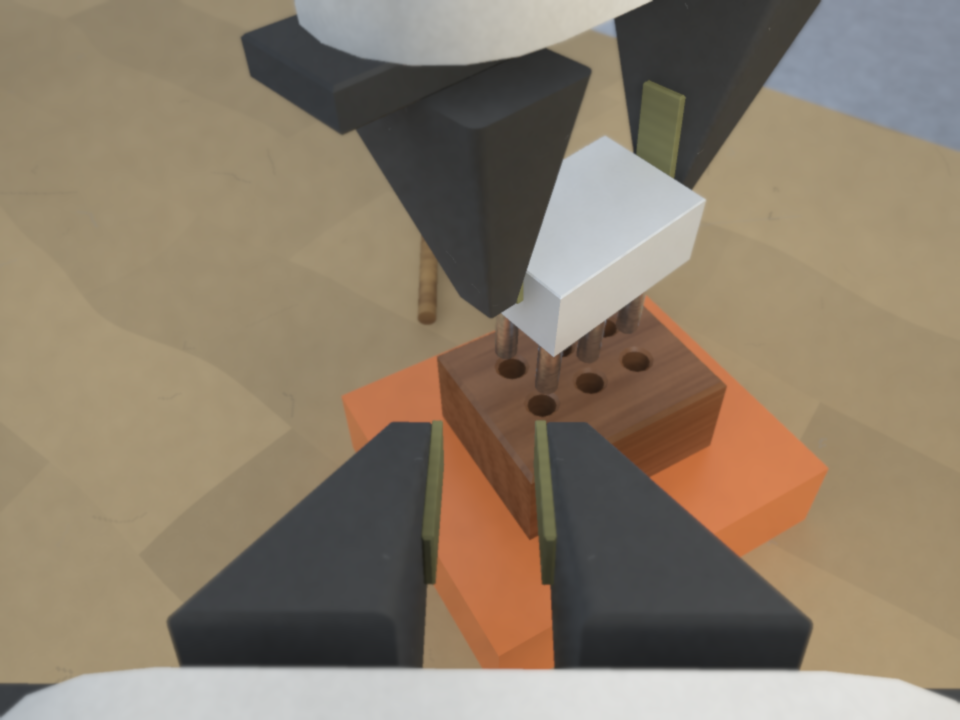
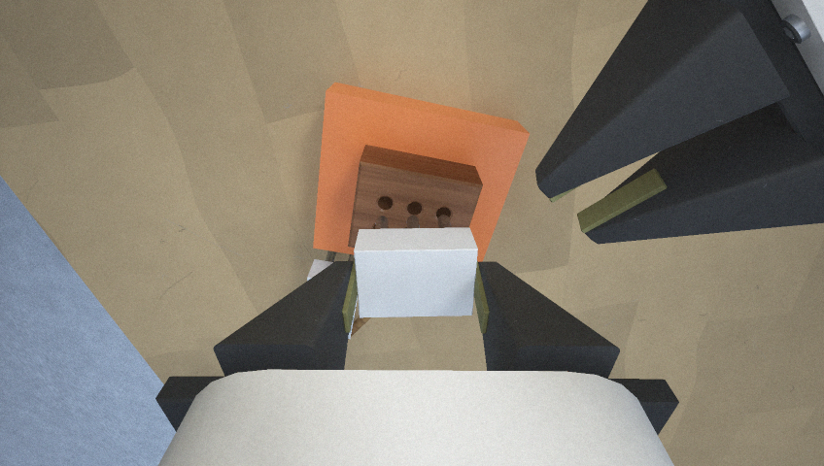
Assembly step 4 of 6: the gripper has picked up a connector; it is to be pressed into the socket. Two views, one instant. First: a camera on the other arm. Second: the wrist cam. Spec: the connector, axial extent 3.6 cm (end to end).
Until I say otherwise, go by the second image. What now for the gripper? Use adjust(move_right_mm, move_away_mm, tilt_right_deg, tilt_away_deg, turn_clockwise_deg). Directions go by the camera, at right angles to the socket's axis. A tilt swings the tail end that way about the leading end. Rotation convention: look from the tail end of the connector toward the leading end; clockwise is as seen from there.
adjust(-0.6, -2.0, -1, 5, 12)
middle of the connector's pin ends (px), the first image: [567, 337]
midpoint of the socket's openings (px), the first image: [574, 362]
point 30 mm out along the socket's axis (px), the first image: [582, 255]
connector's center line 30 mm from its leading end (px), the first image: [581, 232]
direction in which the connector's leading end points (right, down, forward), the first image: [-0.01, 0.62, 0.78]
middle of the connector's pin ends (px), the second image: [413, 234]
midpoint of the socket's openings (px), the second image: [411, 222]
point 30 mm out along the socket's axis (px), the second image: [411, 264]
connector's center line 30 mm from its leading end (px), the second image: [415, 275]
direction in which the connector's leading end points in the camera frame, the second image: [-0.02, -0.44, 0.90]
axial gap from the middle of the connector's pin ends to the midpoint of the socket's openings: 6.6 mm
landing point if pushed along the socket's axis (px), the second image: [412, 226]
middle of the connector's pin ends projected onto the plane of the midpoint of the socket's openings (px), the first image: [565, 359]
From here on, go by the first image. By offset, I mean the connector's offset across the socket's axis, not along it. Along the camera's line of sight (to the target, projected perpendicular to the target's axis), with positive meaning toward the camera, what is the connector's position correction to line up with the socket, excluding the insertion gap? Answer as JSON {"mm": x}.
{"mm": 0.9}
